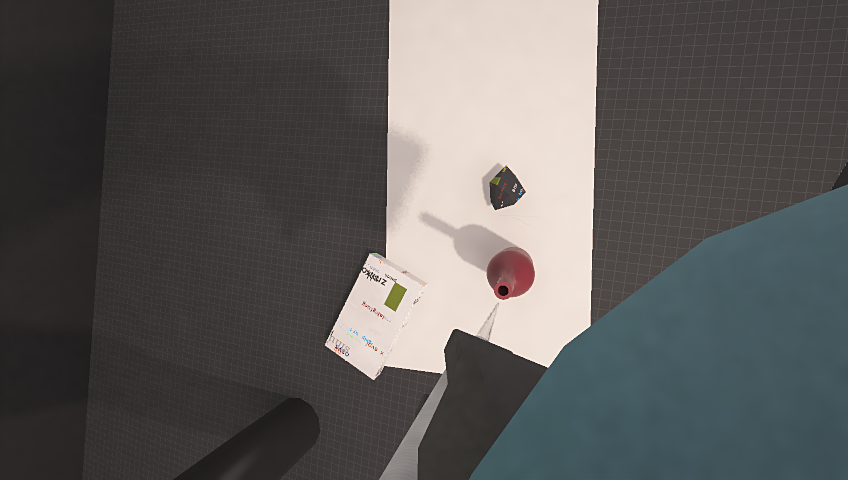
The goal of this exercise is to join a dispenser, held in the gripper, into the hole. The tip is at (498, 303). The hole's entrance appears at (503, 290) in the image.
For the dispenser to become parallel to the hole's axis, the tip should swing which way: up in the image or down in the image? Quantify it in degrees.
down, 3.6°
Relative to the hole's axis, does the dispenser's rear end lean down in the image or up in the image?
down
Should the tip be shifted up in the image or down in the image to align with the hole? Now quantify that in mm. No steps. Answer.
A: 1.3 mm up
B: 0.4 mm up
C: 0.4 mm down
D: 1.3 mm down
D
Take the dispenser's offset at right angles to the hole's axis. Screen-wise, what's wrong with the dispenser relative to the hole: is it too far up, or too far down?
It's too far up on the screen.
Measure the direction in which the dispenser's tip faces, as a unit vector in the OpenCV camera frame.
[0.32, -0.08, 0.95]
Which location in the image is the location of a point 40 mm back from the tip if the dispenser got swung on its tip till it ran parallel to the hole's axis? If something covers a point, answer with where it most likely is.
(487, 328)
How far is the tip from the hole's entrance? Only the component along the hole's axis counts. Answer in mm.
Can't tell exactly when looking along the axis: probably 38 to 58 mm. A side view would settle it.
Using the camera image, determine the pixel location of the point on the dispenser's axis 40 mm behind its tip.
(483, 336)
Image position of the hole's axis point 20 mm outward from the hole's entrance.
(500, 297)
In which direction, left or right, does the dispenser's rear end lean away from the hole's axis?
left
